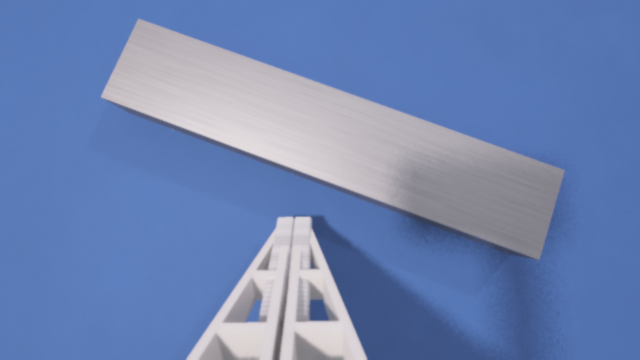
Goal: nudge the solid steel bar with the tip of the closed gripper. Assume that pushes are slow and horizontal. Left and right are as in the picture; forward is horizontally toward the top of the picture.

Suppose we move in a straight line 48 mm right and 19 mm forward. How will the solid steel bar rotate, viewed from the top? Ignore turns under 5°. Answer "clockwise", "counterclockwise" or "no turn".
counterclockwise

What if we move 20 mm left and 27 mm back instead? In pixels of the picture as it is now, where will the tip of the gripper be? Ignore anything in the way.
[239, 299]

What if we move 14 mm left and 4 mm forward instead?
[256, 212]

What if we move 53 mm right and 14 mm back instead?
[437, 263]

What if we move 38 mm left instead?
[193, 224]

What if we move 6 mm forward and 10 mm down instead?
[297, 209]
